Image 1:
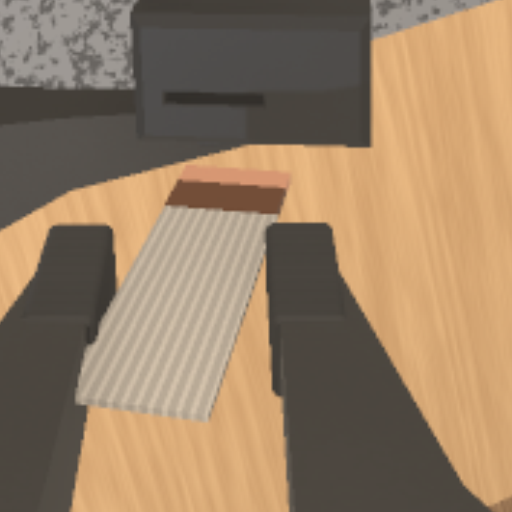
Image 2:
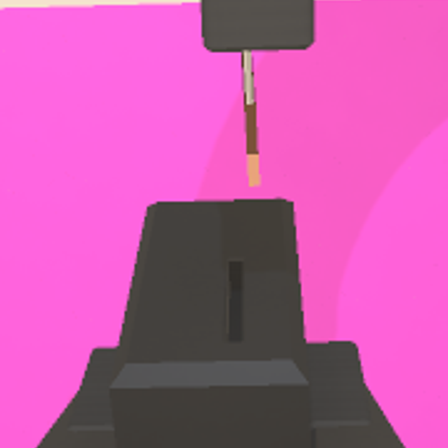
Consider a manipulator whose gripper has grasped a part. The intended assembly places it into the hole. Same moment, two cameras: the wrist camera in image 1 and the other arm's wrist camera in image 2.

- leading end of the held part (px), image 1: (238, 172)
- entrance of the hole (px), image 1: (213, 99)
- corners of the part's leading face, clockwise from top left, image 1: (186, 164), (290, 172), (291, 180), (186, 172)
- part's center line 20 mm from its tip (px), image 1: (199, 259)
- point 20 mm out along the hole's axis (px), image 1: (194, 167)
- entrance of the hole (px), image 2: (234, 297)
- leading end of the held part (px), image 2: (251, 147)
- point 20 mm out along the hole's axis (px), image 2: (225, 137)
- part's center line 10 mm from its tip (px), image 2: (247, 69)
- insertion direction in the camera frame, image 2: [0.05, 0.93, 0.36]
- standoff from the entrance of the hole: 16.1 mm
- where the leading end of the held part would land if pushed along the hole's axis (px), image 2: (257, 269)
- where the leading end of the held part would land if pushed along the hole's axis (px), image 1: (248, 117)
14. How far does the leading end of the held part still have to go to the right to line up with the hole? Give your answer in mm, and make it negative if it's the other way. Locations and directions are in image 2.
-2.8
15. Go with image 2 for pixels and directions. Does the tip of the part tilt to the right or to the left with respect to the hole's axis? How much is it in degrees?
1° right
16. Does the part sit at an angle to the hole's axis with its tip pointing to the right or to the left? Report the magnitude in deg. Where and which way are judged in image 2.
1° right
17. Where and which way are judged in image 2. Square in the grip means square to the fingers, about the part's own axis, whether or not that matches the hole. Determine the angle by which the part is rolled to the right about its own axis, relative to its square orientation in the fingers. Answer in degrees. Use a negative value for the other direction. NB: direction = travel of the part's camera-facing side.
2
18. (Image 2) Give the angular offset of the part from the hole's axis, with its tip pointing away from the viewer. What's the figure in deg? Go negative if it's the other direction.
7
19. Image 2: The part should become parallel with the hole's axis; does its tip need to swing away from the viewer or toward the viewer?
toward
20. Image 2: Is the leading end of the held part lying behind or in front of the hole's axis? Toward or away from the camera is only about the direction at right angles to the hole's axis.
behind
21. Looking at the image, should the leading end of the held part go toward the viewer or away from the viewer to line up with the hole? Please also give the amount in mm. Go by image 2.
5.0 mm toward
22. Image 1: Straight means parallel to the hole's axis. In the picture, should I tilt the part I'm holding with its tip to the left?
Yes
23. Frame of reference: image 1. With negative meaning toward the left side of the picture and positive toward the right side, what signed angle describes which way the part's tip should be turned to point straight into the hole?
-7°
